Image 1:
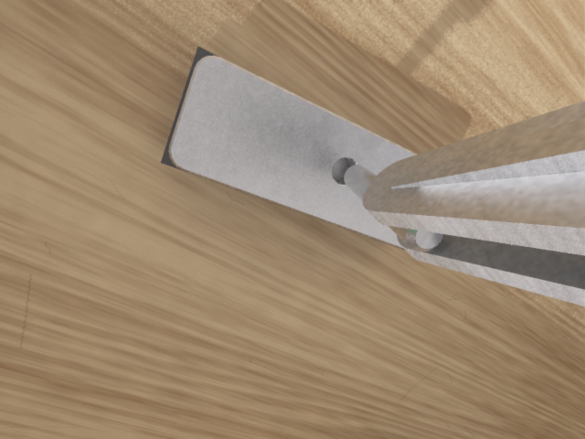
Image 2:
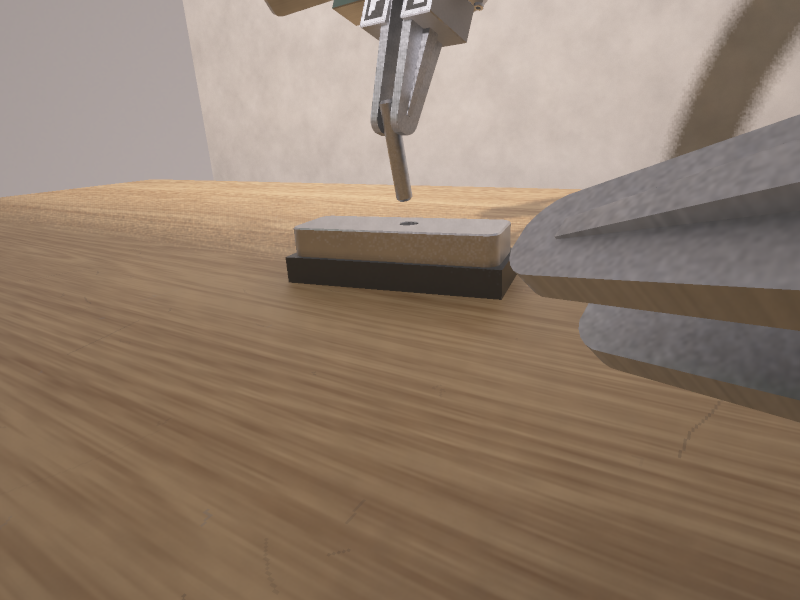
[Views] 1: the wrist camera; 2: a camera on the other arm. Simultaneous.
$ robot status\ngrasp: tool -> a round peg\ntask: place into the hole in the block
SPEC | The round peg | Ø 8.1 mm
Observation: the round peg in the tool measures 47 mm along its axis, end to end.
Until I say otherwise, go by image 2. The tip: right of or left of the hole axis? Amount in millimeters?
Left, 1 mm
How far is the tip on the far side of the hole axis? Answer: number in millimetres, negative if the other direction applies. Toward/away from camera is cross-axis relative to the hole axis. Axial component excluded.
0
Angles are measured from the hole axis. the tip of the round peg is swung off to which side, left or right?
right
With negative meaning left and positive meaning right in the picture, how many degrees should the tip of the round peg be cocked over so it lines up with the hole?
-7°
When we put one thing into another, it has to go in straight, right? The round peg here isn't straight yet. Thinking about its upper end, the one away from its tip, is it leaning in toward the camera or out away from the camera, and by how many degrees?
In toward the camera, 4 degrees.
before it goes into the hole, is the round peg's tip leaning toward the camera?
no
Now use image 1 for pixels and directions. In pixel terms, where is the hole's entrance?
[345, 171]
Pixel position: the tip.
[355, 176]
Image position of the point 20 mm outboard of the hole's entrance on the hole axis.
[371, 181]
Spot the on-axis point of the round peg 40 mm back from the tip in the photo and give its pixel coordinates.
[411, 221]
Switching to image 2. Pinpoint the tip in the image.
[404, 200]
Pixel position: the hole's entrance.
[408, 223]
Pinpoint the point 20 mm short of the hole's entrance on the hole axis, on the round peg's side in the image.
[407, 182]
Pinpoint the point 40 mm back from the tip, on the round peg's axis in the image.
[390, 116]
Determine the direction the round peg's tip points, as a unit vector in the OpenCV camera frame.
[0.17, 0.90, 0.40]
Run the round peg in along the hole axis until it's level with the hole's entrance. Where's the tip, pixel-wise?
[406, 223]
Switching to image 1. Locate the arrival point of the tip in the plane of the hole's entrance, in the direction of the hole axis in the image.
[341, 171]
